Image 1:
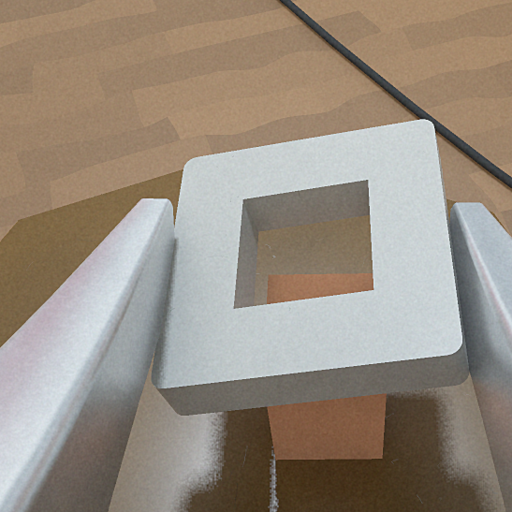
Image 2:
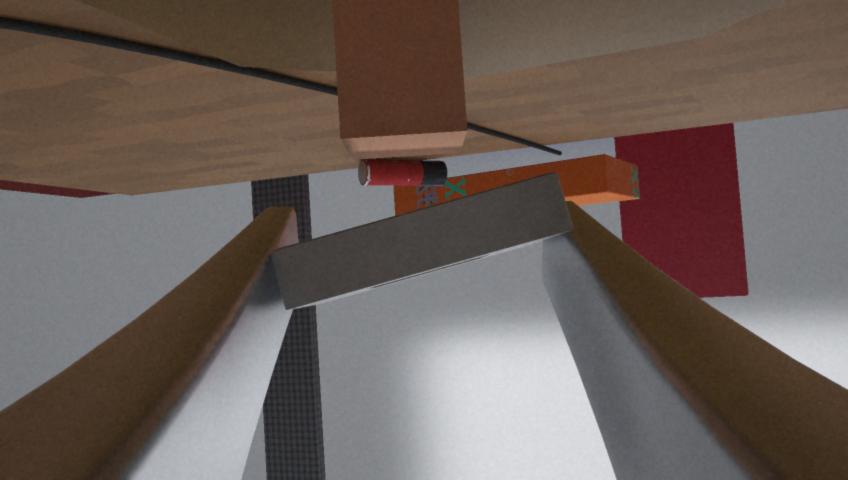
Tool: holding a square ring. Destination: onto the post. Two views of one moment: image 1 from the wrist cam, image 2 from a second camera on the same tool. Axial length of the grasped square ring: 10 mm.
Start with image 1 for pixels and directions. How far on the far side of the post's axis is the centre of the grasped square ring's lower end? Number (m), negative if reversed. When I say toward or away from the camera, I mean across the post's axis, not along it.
0.001
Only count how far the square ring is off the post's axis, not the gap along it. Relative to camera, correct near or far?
Near
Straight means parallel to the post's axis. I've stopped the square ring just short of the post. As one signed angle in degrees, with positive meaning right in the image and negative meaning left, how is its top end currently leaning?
-12°
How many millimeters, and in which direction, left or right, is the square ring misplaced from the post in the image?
1 mm, left
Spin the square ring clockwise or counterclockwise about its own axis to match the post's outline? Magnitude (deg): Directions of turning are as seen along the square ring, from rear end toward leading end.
0 deg
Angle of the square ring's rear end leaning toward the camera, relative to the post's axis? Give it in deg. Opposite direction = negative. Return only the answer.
0
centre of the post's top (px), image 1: (324, 323)
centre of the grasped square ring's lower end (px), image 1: (317, 274)
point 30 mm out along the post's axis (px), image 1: (320, 221)
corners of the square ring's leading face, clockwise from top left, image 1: (202, 191), (439, 152), (471, 384), (172, 418)
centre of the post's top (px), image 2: (405, 146)
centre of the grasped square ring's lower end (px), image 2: (414, 223)
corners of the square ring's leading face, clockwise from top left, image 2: (266, 251), (559, 169), (517, 203), (312, 261)
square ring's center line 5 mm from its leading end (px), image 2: (421, 248)
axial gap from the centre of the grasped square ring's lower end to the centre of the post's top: 0.015 m
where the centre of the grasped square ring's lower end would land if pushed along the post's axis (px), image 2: (409, 146)
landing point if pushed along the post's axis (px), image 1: (320, 319)
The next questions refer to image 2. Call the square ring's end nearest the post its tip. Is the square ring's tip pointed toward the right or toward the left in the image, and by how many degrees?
Toward the left, 12°
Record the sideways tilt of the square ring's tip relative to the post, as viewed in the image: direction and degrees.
Left, 12°
